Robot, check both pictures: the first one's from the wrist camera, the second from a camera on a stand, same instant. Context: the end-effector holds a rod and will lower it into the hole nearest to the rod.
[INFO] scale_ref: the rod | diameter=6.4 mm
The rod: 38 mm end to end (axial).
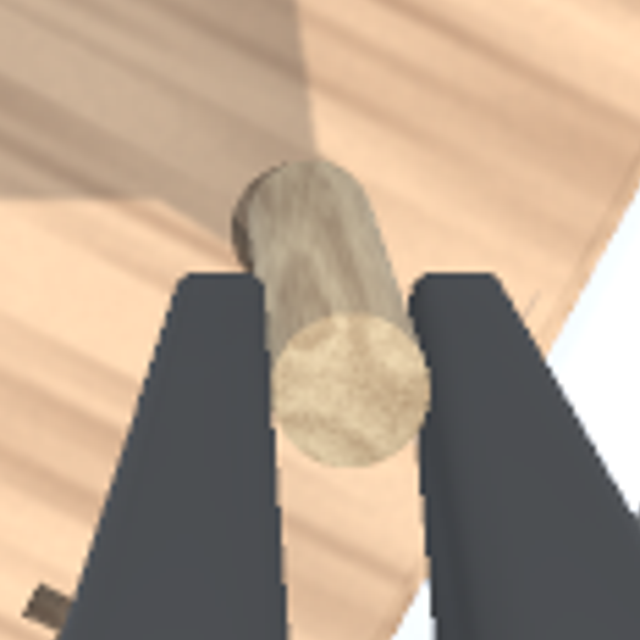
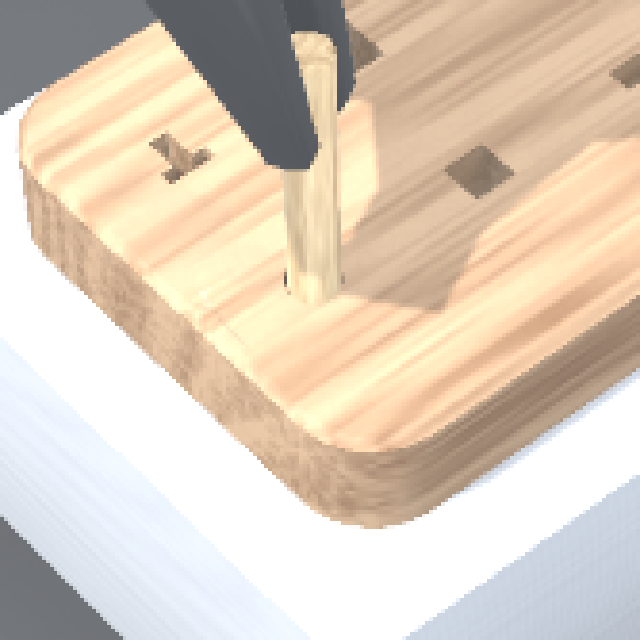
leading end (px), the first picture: x=310, y=223
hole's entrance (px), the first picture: x=299, y=230
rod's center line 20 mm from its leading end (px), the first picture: x=329, y=302
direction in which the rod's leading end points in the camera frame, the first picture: [0.00, -0.22, 0.98]
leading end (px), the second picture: x=314, y=283
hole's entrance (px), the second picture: x=313, y=279
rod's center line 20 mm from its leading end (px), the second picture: x=310, y=165
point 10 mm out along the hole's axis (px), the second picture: x=311, y=221
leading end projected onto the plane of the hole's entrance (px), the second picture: x=314, y=284
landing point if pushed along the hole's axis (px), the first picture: x=310, y=222
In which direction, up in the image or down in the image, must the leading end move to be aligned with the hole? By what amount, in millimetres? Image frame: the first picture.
0.4 mm down
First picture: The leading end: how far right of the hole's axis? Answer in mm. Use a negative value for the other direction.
0.6
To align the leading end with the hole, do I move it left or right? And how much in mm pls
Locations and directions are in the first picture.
0.6 mm left
